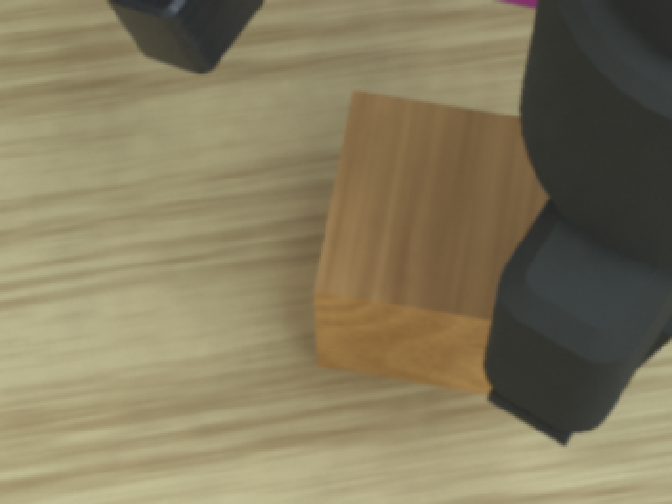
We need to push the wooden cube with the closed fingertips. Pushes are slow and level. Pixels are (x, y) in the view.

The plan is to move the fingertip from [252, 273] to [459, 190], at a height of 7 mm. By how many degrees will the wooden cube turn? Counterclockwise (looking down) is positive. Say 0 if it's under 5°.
-36
